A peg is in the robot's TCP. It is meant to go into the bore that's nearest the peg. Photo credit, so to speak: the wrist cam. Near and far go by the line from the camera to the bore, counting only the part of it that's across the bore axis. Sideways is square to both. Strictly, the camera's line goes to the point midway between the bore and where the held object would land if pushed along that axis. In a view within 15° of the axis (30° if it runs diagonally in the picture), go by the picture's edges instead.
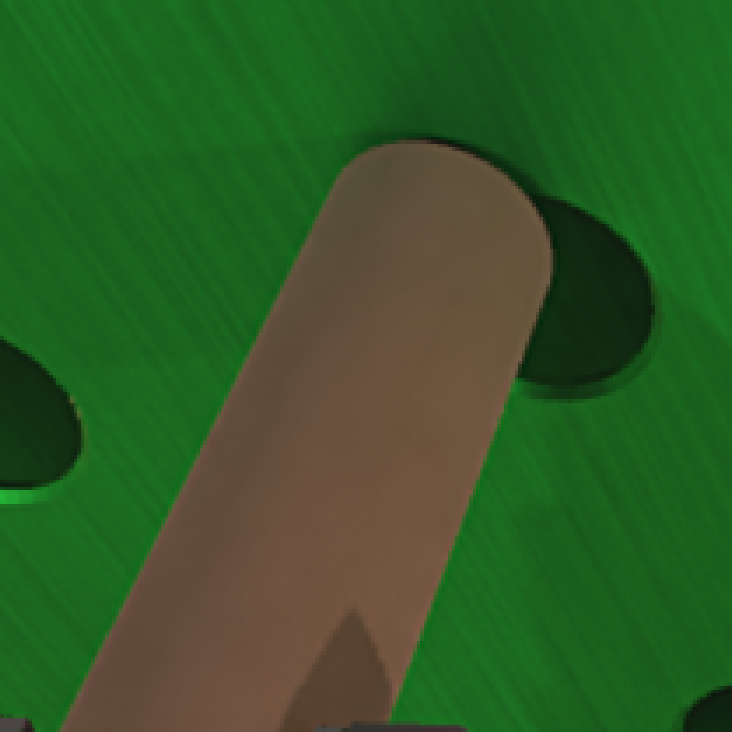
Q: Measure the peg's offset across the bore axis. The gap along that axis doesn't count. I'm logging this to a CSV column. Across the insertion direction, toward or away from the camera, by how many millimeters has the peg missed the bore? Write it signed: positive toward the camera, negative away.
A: 3.1
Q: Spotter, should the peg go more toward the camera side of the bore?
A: No
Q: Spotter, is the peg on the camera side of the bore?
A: Yes
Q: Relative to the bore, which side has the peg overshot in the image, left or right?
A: Left
